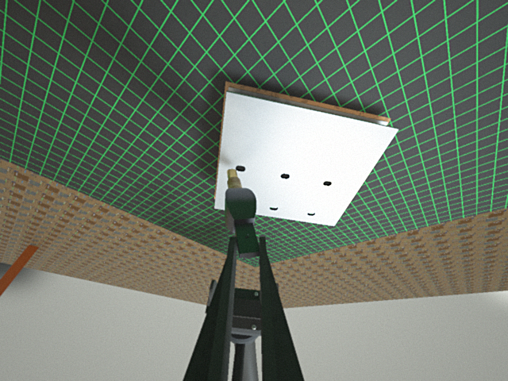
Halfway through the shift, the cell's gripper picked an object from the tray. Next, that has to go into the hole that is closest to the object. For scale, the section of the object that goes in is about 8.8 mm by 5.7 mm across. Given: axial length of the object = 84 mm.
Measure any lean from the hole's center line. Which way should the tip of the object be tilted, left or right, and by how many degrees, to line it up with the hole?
Right, 12 degrees
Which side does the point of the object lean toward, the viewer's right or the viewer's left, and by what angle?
The viewer's left, 12°
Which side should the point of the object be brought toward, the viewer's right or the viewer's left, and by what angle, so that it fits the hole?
The viewer's right, 12°
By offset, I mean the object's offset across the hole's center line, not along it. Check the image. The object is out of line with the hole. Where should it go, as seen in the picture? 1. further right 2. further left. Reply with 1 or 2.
1
